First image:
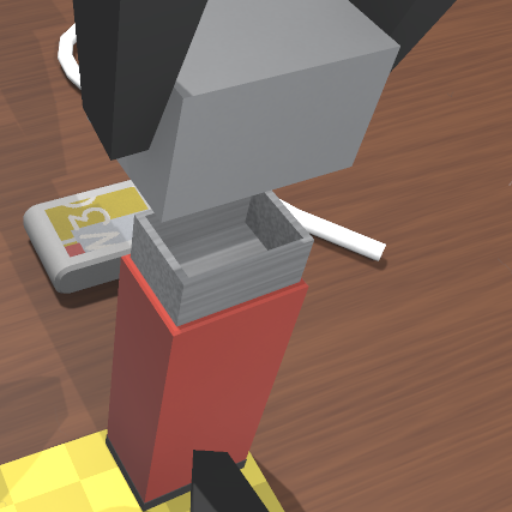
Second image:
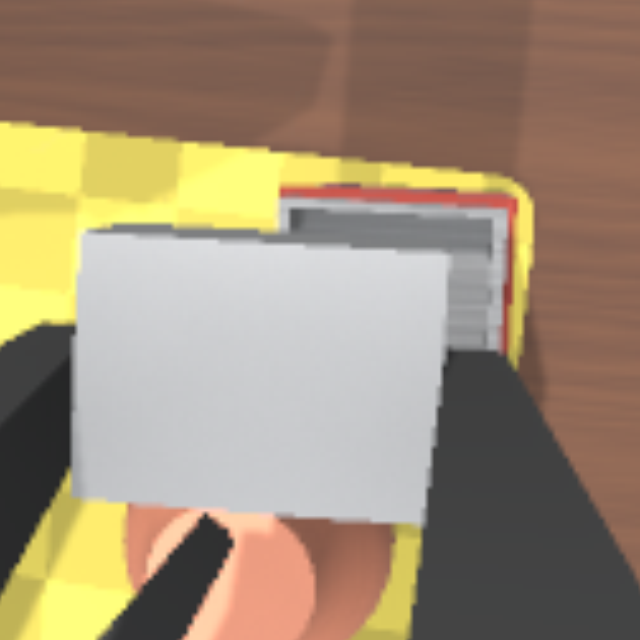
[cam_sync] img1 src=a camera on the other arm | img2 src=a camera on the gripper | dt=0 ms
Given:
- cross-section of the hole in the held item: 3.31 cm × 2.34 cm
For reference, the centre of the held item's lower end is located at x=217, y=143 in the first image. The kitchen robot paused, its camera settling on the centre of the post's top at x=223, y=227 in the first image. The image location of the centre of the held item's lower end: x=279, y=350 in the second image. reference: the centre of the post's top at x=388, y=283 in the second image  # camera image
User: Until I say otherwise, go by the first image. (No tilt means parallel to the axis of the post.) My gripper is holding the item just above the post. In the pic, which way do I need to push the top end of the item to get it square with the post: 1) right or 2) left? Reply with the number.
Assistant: 2
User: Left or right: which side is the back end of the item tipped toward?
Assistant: Right
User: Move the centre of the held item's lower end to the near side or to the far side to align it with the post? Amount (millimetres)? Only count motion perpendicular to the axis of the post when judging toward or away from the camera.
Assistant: 11 mm to the far side
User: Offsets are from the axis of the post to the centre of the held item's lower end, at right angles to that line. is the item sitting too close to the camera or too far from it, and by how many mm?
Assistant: too close to the camera, 11 mm
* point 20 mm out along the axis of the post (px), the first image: x=239, y=152
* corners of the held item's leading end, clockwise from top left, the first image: x=87, y=119, x=265, y=76, x=351, y=167, x=161, y=224
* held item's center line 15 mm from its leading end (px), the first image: x=235, y=68
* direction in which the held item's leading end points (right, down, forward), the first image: [-0.08, 0.61, 0.79]
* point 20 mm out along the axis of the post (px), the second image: x=377, y=294
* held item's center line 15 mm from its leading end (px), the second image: x=264, y=368
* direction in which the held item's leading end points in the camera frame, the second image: [0.06, 0.01, 1.00]
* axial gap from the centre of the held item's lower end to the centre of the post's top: 30 mm
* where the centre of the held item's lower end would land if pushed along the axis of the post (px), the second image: x=309, y=324
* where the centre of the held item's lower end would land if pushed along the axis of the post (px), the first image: x=195, y=261
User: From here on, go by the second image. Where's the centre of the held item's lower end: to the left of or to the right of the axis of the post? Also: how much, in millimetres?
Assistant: 11 mm left
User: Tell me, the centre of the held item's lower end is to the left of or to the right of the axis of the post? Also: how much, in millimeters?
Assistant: 11 mm left
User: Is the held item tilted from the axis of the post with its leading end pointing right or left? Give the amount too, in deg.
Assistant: 1.8° left
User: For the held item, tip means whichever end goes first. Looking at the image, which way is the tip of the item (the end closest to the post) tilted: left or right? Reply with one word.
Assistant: left
